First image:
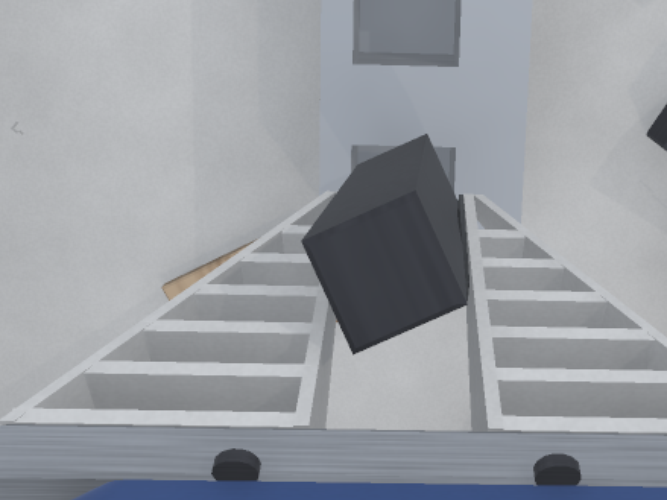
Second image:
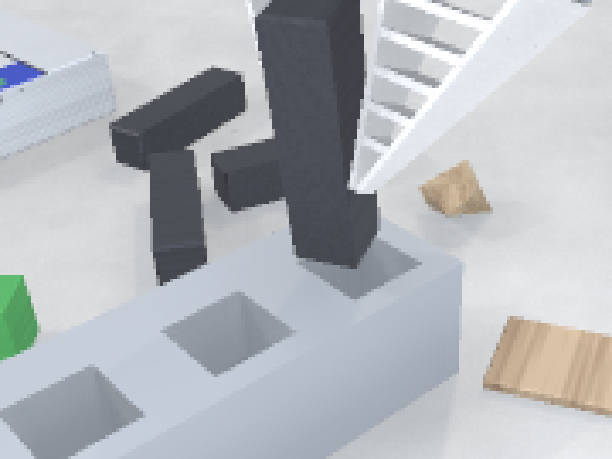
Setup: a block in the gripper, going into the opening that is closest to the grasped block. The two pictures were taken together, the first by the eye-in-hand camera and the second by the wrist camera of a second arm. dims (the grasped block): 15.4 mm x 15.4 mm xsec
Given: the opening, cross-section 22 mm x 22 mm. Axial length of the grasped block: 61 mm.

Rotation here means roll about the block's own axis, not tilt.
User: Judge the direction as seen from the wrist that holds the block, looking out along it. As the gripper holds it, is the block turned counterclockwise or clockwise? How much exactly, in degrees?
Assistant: counterclockwise, 25.9°
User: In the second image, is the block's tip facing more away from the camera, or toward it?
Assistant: away
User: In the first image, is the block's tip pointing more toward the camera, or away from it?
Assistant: away
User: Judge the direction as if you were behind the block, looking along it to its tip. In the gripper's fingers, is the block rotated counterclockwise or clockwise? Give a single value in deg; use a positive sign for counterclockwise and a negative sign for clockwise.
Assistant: +25.9
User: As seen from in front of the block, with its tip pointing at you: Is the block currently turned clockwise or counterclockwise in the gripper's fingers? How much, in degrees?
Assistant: clockwise, 25.9°
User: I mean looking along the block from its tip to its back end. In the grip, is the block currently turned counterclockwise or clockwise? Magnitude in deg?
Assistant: clockwise, 25.9°
